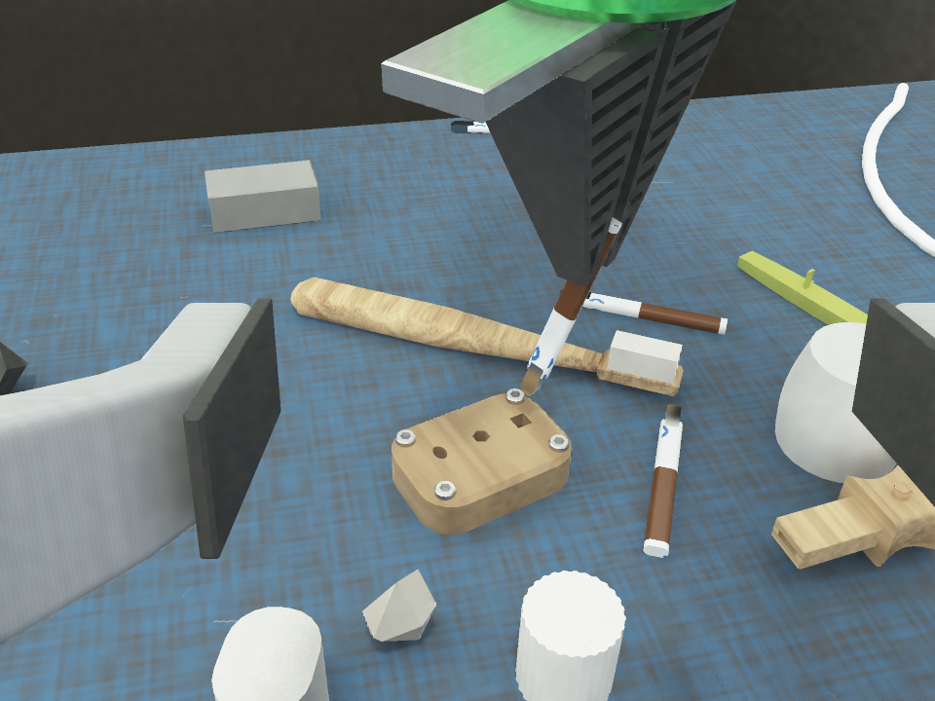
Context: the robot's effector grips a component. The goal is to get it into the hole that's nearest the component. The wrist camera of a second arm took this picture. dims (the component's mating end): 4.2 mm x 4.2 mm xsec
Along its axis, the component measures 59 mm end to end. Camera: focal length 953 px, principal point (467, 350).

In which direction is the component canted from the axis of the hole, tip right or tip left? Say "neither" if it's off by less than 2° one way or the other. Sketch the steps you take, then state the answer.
Tip at (527, 391)
30 mm back along its center line: (566, 309)
If it were straight, that would be at (535, 305)
The difference has a component of 32.2 px right
At about 3.82 px/mm, that's 32.2 / 3.82 = 8.4 mm
Its back end leans asin(8.4 / 30) = 16° that way, so its tip points left
=> left
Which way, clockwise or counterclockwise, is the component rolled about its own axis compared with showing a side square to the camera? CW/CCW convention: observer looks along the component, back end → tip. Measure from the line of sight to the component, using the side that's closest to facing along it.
clockwise
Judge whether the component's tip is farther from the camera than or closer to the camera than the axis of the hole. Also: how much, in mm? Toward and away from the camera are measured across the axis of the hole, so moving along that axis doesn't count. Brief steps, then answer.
Tip at (527, 391), hole at (520, 420)
Gap along the axis ≈ 10.7 mm
Pushed straight in, it lands at (525, 419)
Its miss has a component of 1.1 px farther from the camera
Scale that way ≈ 2.35 px/mm
Offset = 1.1 / 2.35 = 0.5 mm
=> farther, 0.5 mm
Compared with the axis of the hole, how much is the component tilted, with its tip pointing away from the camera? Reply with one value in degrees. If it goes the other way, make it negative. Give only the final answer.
-2
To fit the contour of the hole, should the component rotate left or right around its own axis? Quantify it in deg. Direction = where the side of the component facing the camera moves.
left, 24°
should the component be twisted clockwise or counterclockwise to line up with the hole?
clockwise
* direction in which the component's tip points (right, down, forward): [-0.31, 0.75, 0.59]
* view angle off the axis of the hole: 47°
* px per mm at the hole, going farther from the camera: 2.4
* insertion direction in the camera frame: [-0.02, 0.78, 0.62]
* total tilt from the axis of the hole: 16°
